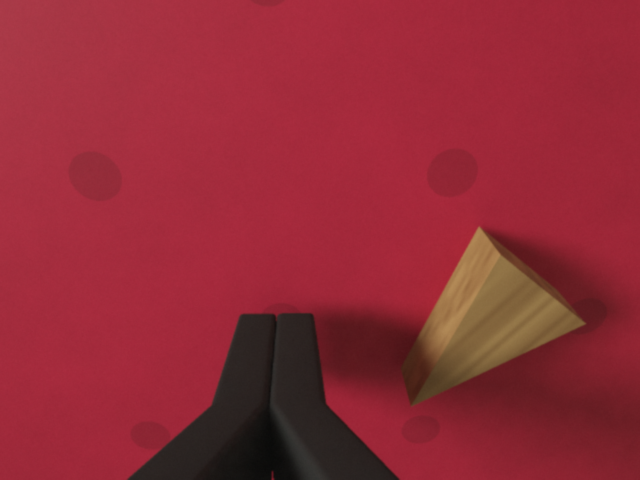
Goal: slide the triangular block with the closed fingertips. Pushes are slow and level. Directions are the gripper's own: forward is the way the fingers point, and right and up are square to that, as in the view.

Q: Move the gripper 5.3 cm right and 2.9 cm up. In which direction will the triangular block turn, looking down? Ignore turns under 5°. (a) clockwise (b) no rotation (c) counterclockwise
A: a
